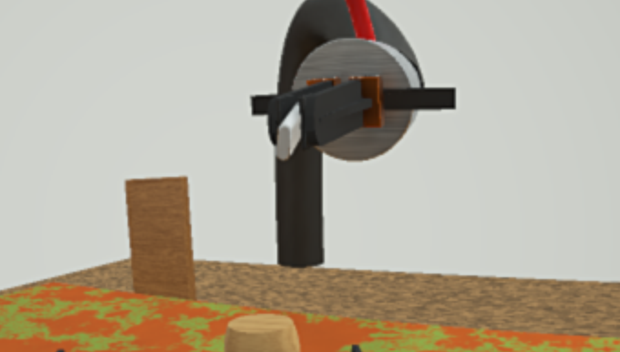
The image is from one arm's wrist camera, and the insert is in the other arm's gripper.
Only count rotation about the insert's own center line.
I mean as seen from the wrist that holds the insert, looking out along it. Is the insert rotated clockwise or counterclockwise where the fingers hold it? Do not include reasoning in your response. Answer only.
counterclockwise
